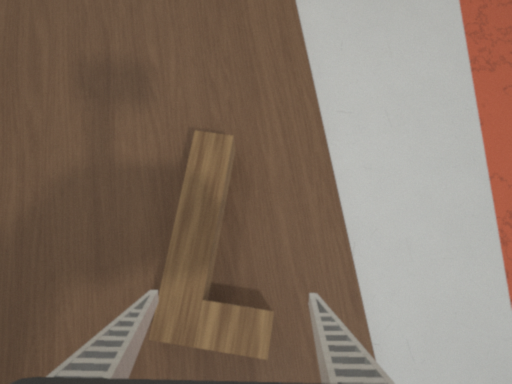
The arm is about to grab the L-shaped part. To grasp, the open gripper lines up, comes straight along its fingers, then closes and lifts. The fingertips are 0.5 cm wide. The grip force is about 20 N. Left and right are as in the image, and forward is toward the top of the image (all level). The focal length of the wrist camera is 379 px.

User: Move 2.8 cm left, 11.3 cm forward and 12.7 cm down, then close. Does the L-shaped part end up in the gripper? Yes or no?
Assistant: Yes

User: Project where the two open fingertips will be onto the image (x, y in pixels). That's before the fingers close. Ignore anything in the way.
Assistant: [174, 150] and [247, 151]

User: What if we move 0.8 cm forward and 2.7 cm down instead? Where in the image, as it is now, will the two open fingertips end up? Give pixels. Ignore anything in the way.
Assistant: [174, 278] and [300, 280]

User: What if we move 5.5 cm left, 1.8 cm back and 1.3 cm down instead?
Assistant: [26, 343] and [169, 346]
